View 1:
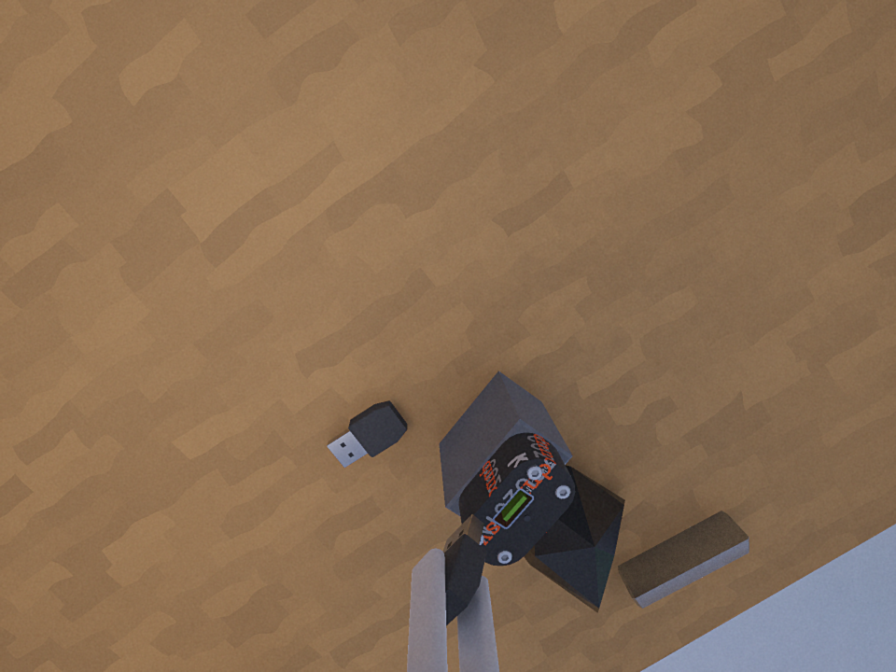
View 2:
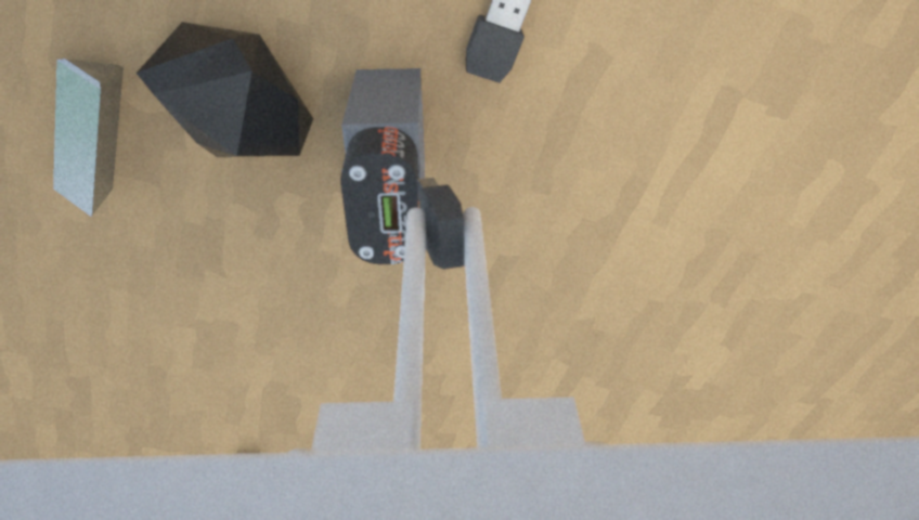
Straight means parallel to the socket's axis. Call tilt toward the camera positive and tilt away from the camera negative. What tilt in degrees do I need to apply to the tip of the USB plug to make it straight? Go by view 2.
+11°

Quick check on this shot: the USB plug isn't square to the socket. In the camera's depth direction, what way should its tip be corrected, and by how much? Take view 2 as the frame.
Toward the camera, 11°

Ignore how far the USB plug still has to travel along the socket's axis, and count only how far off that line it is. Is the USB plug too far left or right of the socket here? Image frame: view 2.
right

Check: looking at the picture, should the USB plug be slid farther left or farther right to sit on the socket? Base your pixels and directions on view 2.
Farther left

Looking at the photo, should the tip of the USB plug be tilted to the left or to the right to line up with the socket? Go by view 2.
To the right.

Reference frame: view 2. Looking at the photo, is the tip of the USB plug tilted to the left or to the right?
To the left.

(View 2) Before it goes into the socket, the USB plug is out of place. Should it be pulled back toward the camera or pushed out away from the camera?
Pushed out
